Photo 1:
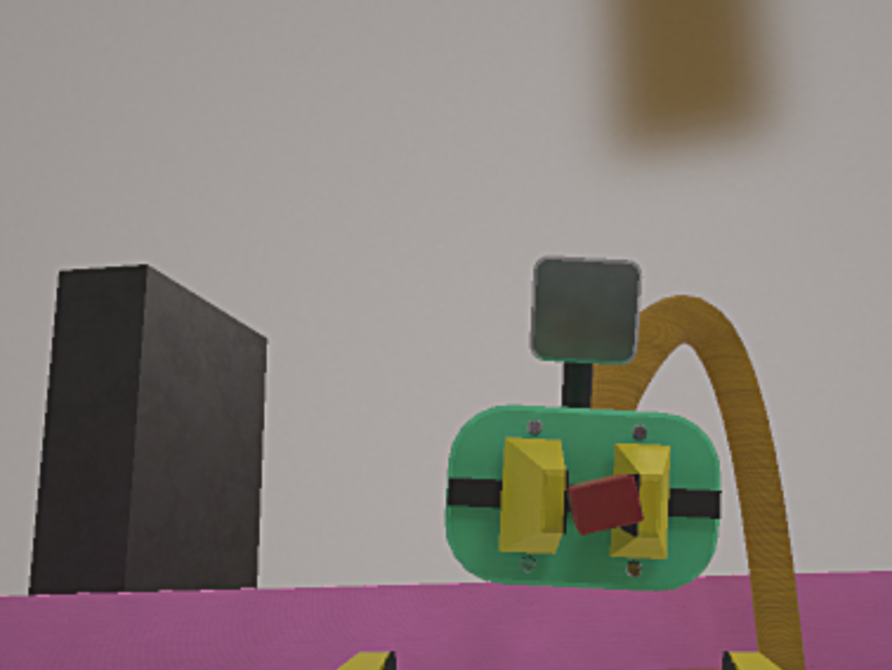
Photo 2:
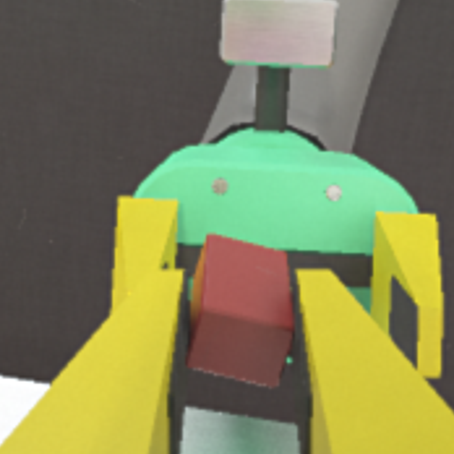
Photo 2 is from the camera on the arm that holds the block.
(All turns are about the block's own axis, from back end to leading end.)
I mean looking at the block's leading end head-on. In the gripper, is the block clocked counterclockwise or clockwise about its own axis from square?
counterclockwise
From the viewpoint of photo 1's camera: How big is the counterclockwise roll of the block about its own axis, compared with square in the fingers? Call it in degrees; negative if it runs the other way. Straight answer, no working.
+16
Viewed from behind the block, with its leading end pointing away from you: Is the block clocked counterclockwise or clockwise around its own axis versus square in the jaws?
clockwise
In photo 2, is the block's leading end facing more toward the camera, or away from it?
away
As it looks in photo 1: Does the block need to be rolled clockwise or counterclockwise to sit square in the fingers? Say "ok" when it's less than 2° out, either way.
clockwise
